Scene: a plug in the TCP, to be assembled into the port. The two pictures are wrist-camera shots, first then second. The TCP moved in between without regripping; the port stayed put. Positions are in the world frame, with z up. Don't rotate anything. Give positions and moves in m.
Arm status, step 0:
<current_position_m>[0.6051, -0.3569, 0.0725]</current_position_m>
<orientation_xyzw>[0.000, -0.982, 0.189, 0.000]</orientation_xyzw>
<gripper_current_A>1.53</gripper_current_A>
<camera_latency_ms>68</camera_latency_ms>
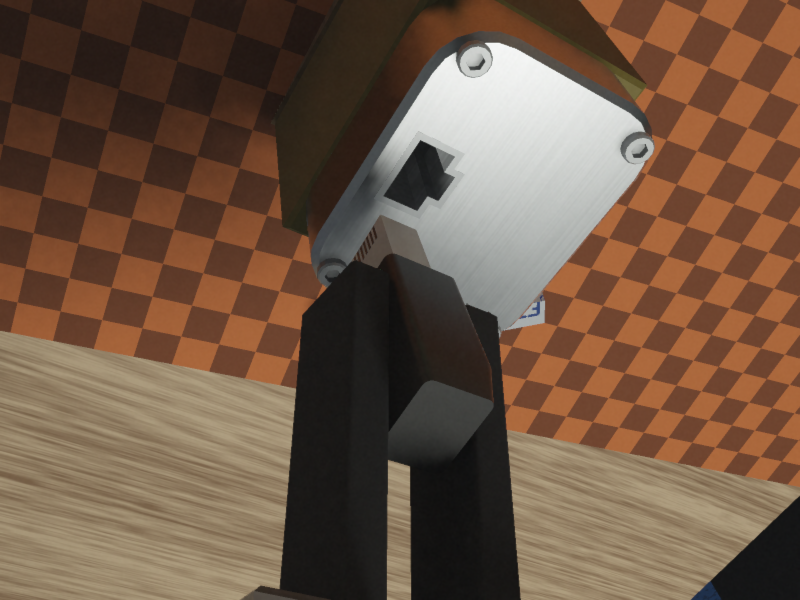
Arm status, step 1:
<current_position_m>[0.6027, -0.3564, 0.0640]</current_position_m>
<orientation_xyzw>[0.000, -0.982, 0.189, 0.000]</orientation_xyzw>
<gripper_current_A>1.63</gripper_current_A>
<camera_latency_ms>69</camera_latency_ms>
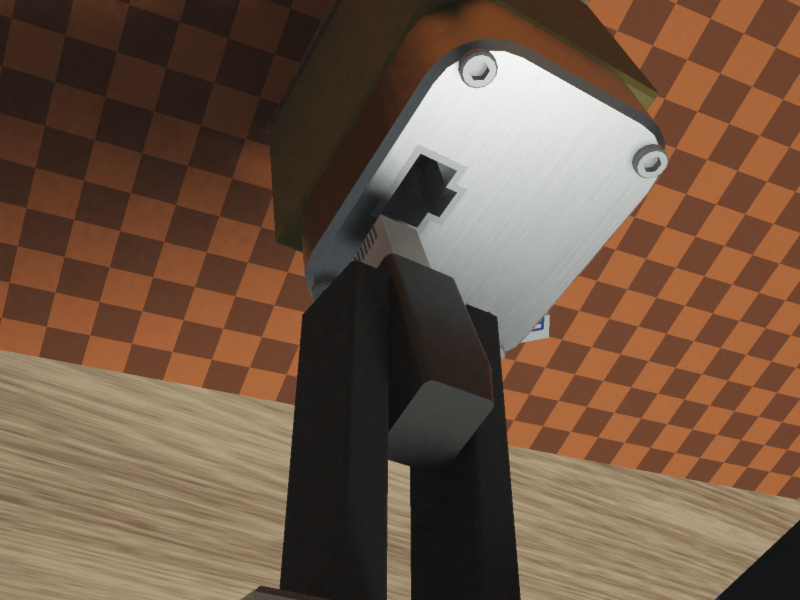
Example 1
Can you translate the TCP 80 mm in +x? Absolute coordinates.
[0.6827, -0.3564, 0.0640]

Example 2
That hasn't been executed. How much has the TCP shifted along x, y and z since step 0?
[-0.0024, 0.0005, -0.0085]
